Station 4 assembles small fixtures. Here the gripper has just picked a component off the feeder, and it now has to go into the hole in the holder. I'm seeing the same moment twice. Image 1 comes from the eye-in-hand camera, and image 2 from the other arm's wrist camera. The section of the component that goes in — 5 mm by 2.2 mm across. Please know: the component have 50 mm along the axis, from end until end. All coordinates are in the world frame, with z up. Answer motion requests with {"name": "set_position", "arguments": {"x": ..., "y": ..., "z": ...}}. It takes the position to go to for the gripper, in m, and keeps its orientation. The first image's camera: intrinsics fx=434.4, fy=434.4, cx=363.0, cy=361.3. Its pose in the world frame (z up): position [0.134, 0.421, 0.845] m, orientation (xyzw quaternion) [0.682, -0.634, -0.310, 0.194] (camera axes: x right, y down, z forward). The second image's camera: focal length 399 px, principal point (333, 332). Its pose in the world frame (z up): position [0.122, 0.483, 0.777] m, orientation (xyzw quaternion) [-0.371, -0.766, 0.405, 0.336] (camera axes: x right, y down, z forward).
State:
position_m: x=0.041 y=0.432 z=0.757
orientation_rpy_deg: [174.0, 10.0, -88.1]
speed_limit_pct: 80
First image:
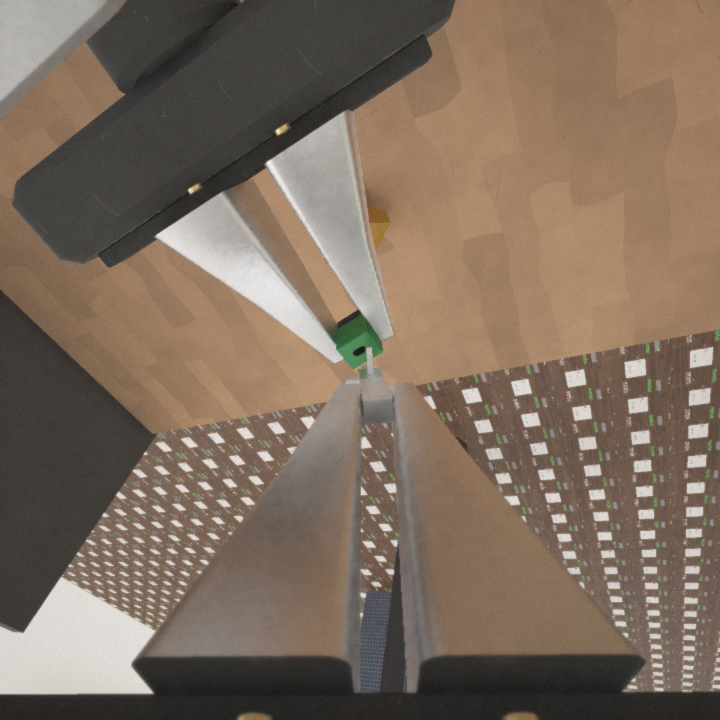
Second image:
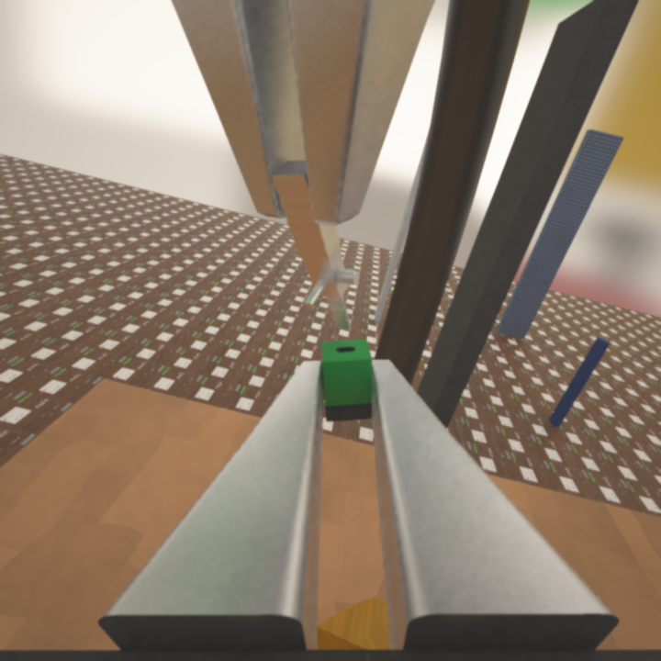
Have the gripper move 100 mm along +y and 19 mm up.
{"name": "set_position", "arguments": {"x": 0.041, "y": 0.532, "z": 0.776}}
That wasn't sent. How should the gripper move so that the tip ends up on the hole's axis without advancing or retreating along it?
{"name": "set_position", "arguments": {"x": 0.045, "y": 0.435, "z": 0.757}}
